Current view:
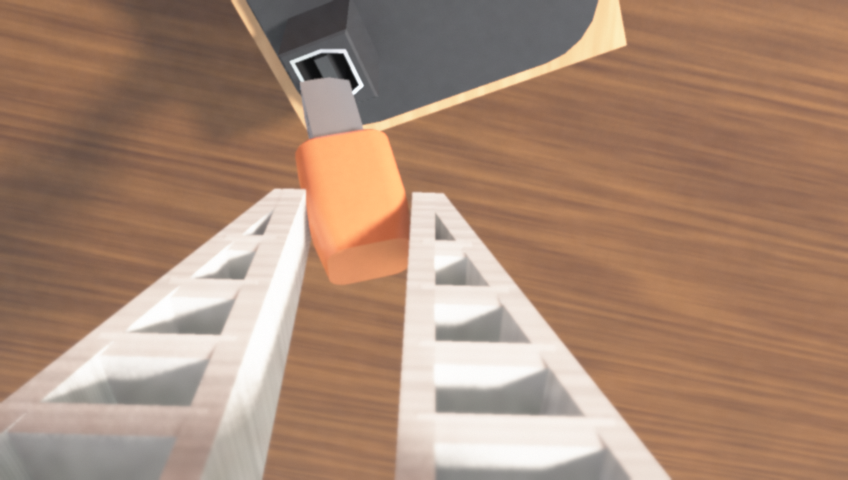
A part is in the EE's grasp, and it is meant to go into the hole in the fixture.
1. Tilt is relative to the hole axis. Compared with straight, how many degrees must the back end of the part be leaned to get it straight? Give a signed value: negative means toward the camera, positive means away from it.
-14°
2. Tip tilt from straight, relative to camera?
14° toward the camera.
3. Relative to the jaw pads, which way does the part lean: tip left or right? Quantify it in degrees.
17 deg left
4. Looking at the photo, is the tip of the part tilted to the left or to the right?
To the left.
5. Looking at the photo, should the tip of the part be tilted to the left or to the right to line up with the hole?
To the right.
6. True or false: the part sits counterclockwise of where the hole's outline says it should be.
False.
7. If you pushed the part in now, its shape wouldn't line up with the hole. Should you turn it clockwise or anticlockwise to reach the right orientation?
Turn it anticlockwise.
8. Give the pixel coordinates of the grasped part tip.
(325, 96)
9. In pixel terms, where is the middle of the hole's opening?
(329, 77)
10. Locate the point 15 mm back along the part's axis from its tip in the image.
(346, 172)
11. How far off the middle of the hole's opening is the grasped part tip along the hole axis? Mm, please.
6 mm
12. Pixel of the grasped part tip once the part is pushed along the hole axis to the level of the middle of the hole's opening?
(328, 76)
